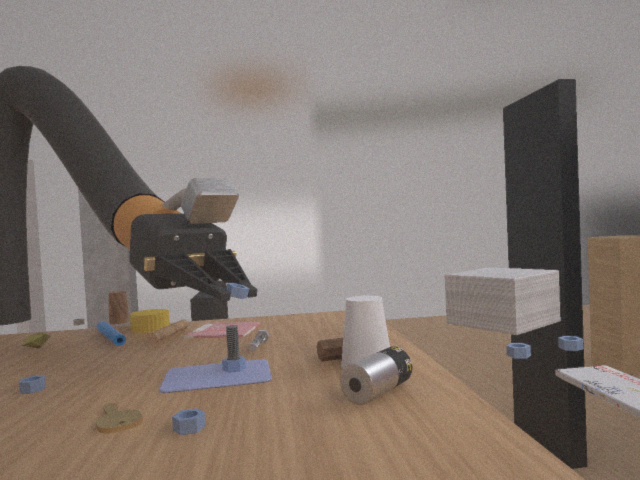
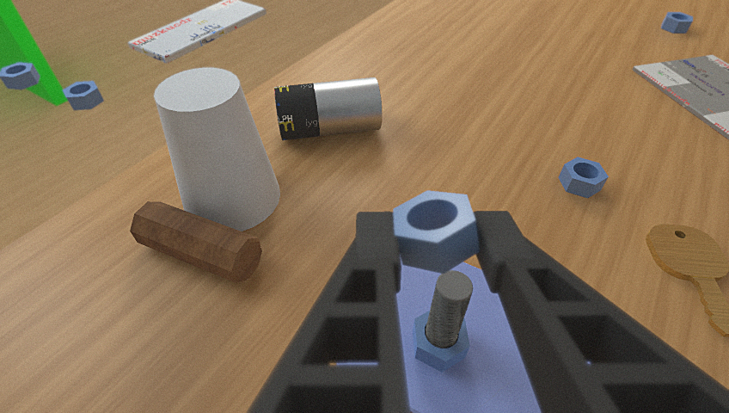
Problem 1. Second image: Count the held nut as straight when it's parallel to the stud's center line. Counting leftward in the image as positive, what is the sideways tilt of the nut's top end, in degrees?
17.4°

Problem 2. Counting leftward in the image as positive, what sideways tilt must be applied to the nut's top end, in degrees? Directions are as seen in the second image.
-17.4°

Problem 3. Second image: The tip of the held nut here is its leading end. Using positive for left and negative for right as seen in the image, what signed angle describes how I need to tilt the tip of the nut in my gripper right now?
17.4°

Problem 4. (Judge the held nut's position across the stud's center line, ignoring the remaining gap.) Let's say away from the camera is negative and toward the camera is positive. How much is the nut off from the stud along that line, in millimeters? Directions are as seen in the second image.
+7 mm

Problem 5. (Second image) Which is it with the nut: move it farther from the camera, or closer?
Move it farther from the camera, 7 mm.

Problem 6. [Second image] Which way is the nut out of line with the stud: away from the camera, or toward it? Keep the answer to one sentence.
It is out of line toward the camera.

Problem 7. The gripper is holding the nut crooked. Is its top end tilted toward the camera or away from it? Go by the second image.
away

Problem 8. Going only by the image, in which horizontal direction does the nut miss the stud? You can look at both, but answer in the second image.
Leftward

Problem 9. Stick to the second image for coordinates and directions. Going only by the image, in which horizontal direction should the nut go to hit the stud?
Rightward

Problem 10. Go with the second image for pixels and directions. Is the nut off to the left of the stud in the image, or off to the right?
It's off to the left.
